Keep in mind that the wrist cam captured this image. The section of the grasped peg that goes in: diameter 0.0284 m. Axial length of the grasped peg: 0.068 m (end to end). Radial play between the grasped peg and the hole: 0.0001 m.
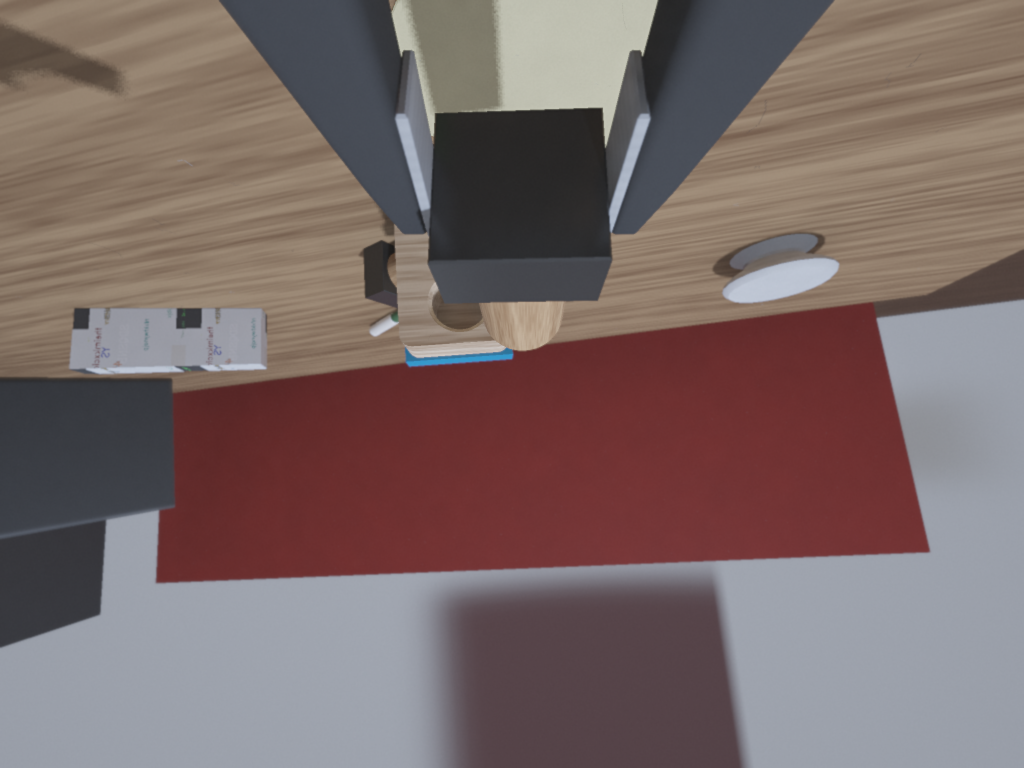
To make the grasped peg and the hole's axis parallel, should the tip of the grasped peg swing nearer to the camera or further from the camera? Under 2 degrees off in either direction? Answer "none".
further

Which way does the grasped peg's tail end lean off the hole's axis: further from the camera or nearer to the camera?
further

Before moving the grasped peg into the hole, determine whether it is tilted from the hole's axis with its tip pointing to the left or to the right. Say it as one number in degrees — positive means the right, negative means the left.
+4

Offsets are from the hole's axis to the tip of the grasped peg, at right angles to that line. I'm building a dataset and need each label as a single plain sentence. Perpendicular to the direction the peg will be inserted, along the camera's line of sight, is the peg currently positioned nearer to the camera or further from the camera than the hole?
It is positioned nearer to the camera.

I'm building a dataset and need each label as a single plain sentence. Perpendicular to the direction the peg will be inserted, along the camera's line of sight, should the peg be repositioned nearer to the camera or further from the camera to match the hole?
It should be repositioned further from the camera.

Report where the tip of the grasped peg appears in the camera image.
(522, 312)

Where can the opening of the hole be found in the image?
(459, 301)

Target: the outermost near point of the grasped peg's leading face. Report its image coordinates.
(524, 350)

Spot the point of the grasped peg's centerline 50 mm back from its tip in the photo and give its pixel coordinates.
(520, 230)

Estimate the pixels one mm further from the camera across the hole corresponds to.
1.9

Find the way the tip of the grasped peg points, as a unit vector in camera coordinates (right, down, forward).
[0.04, 0.24, 0.97]

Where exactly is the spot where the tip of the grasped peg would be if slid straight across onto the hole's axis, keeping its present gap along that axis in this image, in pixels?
(446, 237)

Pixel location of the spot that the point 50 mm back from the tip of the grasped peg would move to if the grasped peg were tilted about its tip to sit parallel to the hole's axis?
(536, 244)

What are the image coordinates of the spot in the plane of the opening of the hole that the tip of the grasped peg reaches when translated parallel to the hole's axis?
(513, 355)
